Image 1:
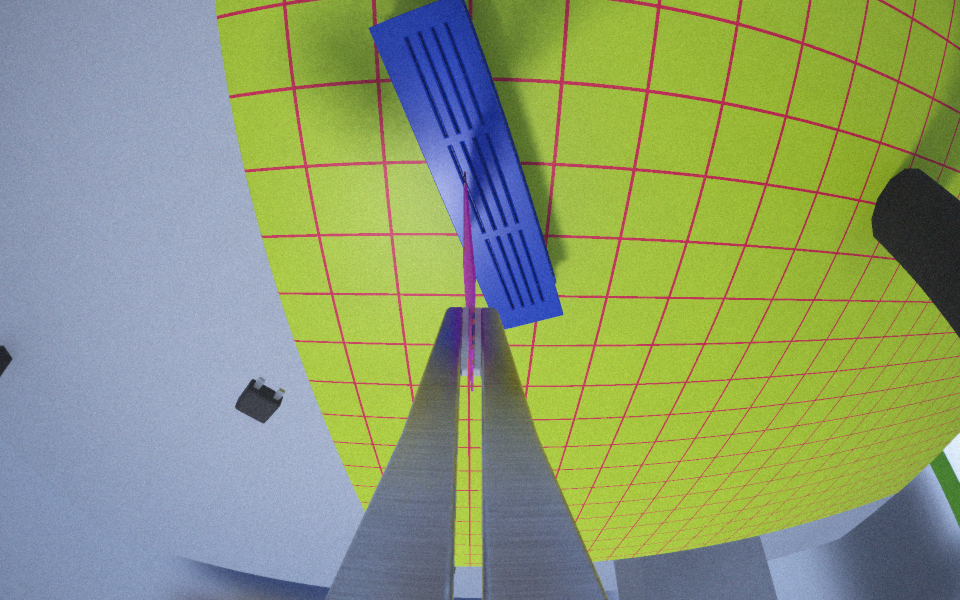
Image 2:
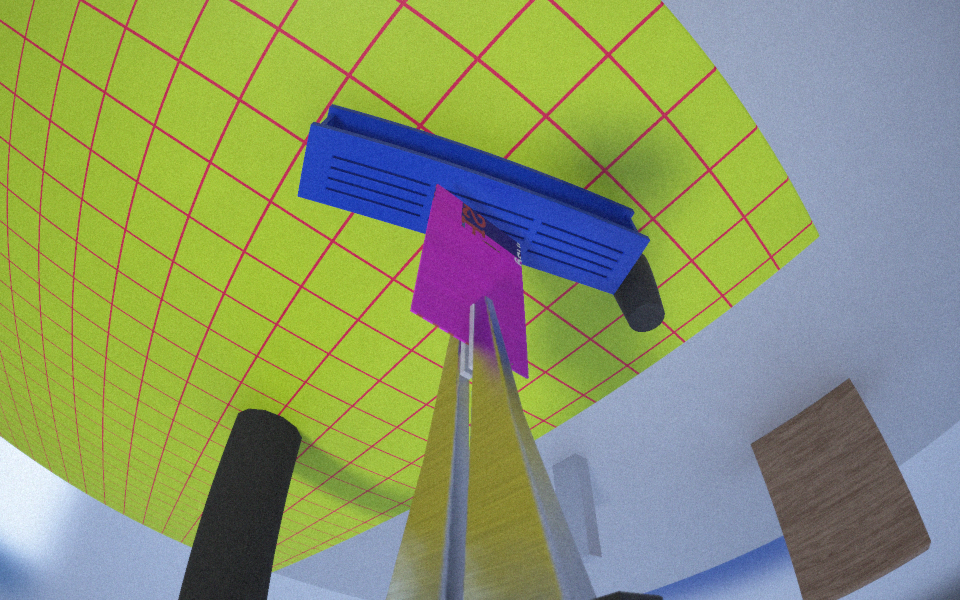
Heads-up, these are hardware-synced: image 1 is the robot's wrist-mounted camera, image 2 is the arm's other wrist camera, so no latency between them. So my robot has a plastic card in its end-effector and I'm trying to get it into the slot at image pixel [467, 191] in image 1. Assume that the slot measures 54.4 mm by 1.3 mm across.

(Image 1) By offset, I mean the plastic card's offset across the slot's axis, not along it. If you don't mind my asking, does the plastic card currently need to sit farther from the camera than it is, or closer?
closer
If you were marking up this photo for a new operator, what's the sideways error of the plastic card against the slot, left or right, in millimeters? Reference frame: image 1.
Left, 1 mm
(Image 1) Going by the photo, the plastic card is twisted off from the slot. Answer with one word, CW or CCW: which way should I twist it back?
CCW
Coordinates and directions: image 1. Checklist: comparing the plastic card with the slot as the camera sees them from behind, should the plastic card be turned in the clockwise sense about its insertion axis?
No
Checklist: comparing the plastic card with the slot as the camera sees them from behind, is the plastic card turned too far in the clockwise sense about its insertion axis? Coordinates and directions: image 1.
Yes
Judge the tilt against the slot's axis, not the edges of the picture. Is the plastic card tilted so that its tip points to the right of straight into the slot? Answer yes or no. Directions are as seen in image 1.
no
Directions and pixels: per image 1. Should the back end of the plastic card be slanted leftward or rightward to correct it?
It should be slanted leftward.
